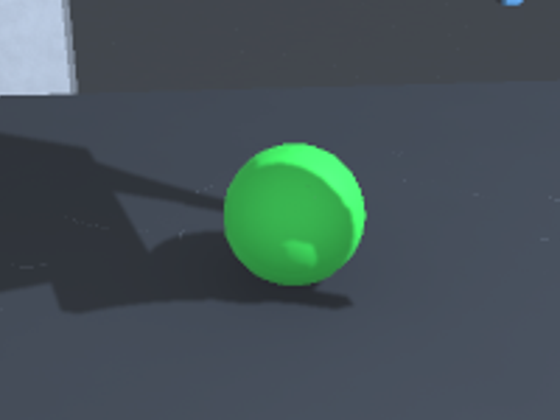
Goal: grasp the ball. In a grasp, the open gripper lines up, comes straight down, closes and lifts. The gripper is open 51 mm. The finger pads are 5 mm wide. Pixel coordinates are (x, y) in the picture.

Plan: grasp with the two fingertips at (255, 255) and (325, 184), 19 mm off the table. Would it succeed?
Yes.
